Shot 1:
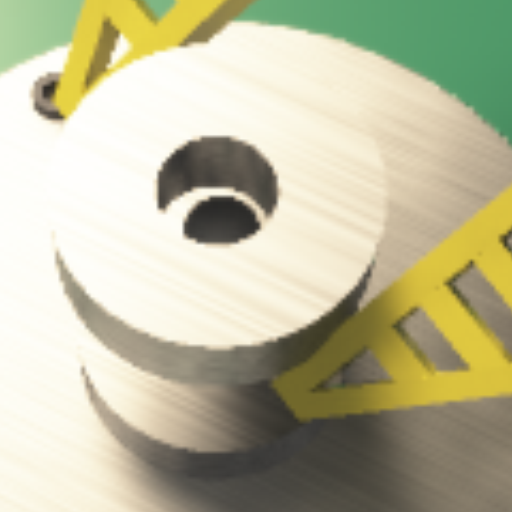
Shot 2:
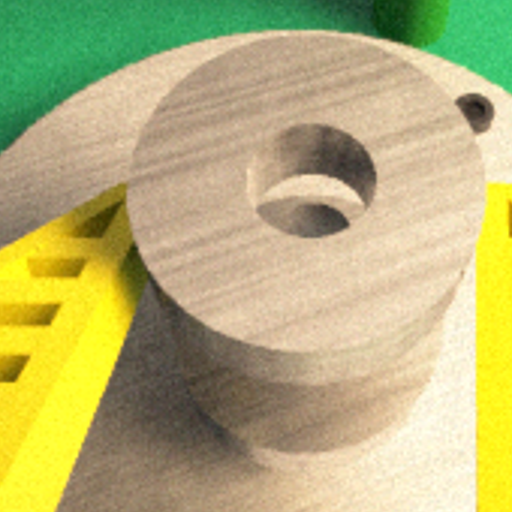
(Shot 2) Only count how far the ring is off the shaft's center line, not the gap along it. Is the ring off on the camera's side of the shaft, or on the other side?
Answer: the other side
